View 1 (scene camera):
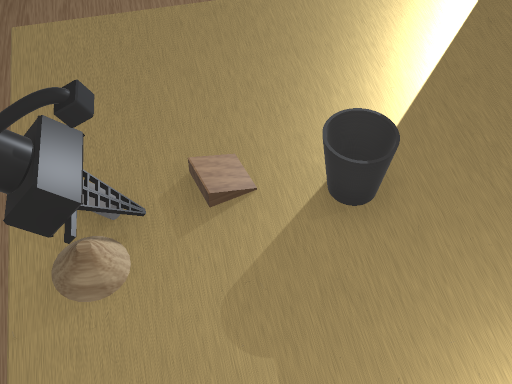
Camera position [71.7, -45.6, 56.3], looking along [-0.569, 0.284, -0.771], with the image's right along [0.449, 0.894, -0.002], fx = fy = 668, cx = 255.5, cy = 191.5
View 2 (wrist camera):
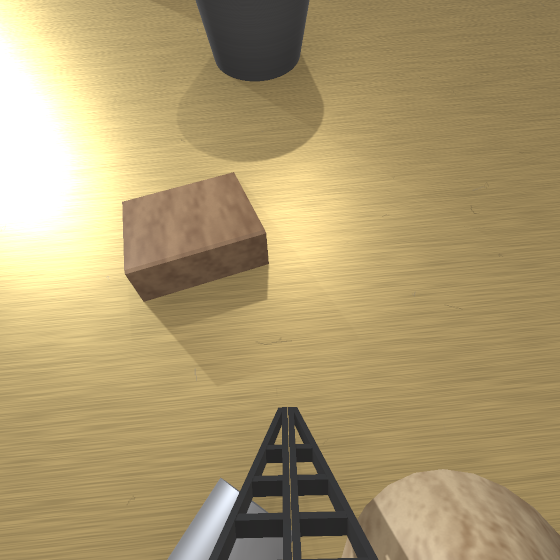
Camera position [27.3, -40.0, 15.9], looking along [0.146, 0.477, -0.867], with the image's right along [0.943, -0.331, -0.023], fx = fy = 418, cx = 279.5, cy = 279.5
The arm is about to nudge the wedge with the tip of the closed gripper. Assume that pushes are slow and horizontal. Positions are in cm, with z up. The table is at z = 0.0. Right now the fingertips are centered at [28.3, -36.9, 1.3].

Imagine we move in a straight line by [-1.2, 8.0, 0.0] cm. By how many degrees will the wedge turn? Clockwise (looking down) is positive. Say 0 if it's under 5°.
0

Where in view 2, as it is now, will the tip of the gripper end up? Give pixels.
[198, 242]
